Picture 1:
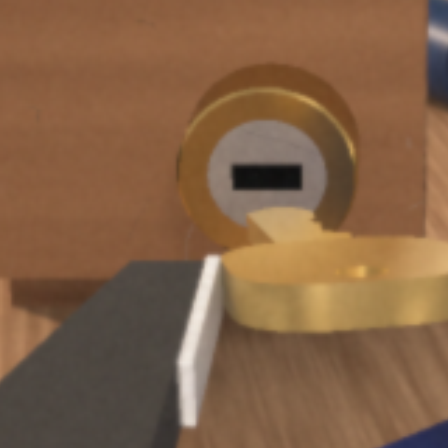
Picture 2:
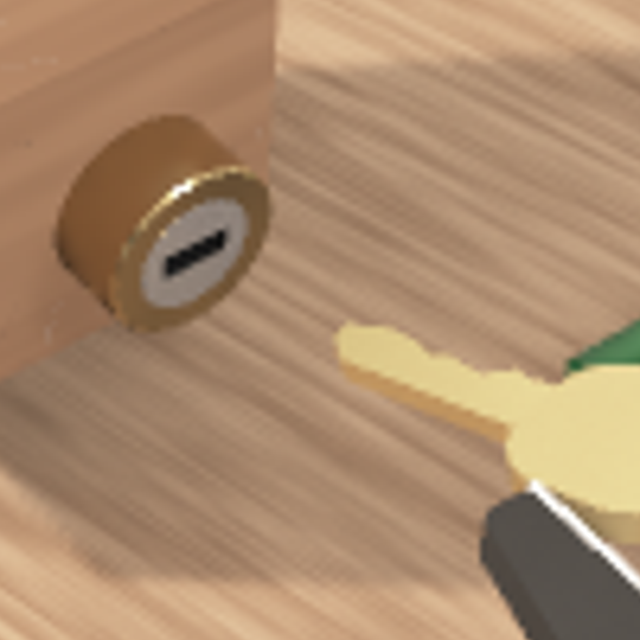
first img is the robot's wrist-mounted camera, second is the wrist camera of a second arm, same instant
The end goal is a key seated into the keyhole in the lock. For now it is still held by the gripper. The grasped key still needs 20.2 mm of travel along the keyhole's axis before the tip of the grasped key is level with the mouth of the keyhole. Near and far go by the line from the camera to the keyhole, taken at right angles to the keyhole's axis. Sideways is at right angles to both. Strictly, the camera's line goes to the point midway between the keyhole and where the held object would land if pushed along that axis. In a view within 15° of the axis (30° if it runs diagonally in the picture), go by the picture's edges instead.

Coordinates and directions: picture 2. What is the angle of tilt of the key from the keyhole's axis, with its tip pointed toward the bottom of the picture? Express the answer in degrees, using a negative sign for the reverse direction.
18.1
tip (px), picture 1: [279, 220]
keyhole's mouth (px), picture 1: [267, 176]
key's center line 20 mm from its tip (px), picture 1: [316, 253]
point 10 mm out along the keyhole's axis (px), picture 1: [260, 208]
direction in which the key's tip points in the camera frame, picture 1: [-0.23, -0.15, 0.96]
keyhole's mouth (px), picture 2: [194, 253]
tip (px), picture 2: [342, 340]
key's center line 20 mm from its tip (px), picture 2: [512, 406]
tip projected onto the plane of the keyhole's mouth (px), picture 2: [216, 224]
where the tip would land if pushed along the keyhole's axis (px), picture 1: [291, 154]
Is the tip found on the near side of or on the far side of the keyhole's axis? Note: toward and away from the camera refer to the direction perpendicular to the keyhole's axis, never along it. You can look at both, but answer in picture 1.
near side
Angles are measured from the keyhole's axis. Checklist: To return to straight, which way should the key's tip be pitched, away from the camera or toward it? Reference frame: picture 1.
The tip should be pitched 15.1° toward the camera.
